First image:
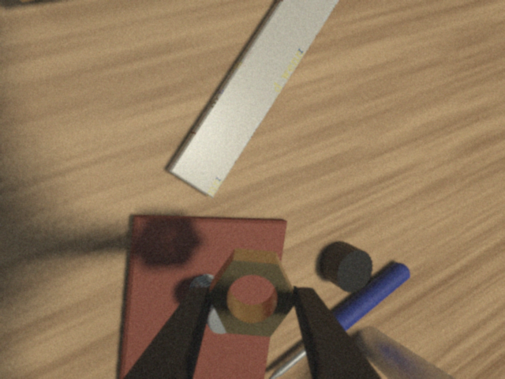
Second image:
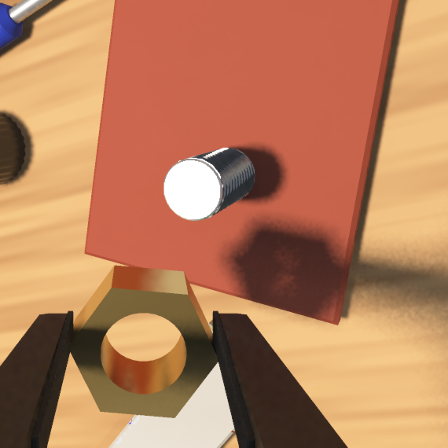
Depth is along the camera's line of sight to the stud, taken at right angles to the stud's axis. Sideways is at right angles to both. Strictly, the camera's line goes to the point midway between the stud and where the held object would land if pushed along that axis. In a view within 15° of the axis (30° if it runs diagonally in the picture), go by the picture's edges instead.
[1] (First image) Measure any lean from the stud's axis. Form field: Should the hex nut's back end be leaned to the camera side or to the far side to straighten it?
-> The back end should be leaned 17° to the far side.

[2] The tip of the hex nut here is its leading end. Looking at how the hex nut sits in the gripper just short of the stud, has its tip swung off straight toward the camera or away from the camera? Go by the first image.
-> Its tip has swung 17° away from the camera.

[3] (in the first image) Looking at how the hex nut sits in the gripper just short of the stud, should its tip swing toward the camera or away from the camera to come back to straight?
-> Its tip should swing 17° toward the camera.

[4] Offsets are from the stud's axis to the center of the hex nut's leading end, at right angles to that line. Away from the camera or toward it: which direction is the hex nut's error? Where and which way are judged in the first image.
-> Toward the camera.

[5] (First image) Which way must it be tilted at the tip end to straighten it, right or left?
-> left

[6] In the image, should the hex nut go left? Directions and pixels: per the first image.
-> Yes

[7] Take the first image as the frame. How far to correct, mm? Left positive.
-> 12.6 mm
